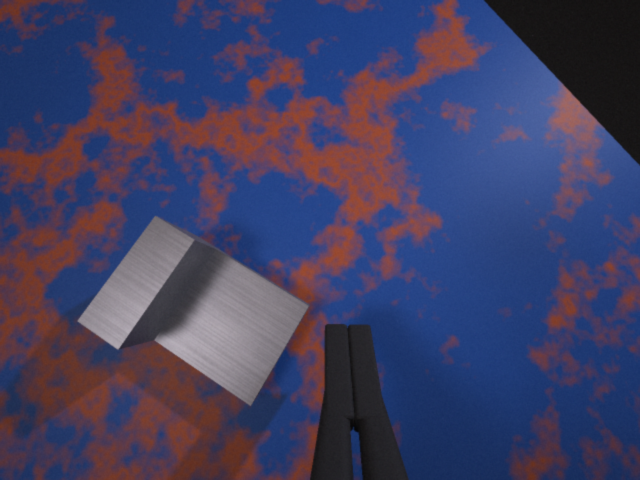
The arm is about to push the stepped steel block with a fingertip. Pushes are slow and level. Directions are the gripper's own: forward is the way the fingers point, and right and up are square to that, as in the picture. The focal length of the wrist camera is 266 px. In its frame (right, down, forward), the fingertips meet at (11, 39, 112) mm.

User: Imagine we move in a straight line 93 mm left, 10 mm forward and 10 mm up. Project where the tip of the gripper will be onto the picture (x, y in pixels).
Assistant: (131, 294)

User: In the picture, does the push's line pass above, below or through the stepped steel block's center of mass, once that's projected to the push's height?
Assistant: Through it

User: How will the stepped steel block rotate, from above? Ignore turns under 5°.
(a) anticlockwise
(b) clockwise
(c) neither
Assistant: c

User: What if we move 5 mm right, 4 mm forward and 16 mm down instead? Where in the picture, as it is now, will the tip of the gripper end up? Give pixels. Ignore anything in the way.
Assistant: (355, 346)

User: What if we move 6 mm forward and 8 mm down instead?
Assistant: (345, 333)

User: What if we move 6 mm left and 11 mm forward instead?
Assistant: (332, 310)

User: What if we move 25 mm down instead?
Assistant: (343, 365)

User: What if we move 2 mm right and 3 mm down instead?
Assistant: (350, 335)
